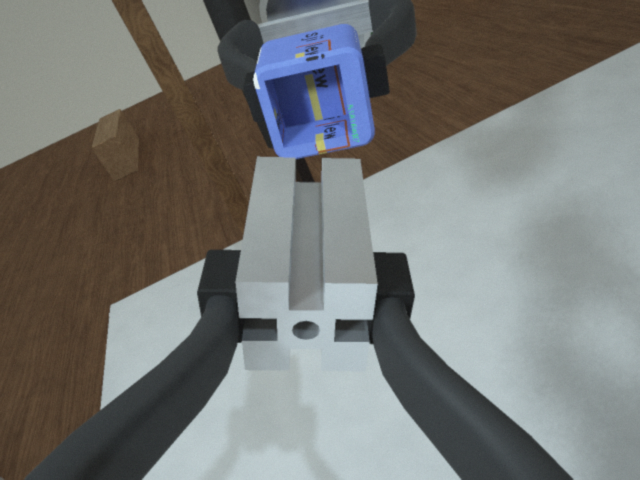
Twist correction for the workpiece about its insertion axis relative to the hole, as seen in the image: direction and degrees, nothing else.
counterclockwise 14°
